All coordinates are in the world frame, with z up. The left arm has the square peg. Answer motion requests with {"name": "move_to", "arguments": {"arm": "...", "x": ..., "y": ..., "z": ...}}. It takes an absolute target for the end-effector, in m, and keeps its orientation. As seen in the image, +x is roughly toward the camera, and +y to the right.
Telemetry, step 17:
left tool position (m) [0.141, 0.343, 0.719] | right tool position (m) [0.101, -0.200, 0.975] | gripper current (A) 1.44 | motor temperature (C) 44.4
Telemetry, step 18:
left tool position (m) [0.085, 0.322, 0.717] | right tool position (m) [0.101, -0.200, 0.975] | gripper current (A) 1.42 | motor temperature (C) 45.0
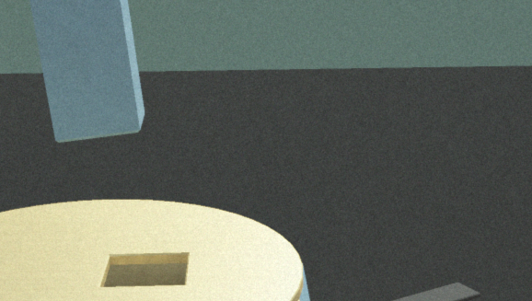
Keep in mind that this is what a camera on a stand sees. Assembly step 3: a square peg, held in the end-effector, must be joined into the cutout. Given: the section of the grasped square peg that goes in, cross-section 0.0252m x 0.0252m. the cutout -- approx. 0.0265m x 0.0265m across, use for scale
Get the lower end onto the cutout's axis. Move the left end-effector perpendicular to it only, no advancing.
{"name": "move_to", "arguments": {"arm": "left", "x": 0.086, "y": 0.333, "z": 0.717}}
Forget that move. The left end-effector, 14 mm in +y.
{"name": "move_to", "arguments": {"arm": "left", "x": 0.085, "y": 0.336, "z": 0.717}}
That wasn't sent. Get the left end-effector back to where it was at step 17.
{"name": "move_to", "arguments": {"arm": "left", "x": 0.141, "y": 0.343, "z": 0.719}}
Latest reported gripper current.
1.42 A
